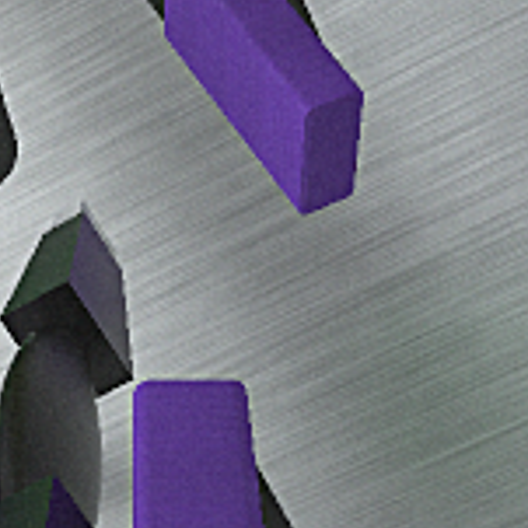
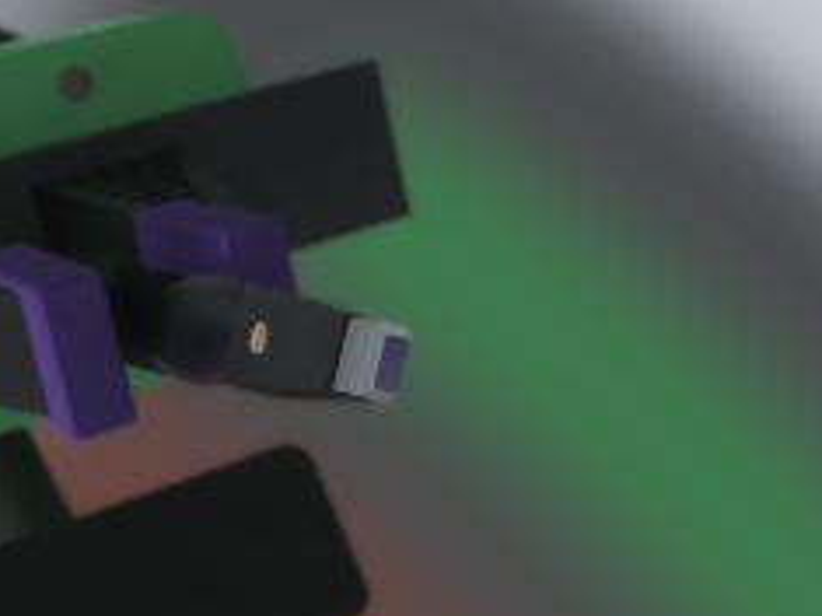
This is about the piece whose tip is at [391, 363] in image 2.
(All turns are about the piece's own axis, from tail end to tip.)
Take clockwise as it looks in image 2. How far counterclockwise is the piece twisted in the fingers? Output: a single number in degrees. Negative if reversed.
-31

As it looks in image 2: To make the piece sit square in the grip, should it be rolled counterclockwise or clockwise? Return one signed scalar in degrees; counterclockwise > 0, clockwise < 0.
31

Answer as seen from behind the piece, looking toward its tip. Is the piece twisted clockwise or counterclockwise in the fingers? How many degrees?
counterclockwise, 31°

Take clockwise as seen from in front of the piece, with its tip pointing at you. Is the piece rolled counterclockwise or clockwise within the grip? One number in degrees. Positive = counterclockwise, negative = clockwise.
-31

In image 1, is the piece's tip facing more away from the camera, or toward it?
away
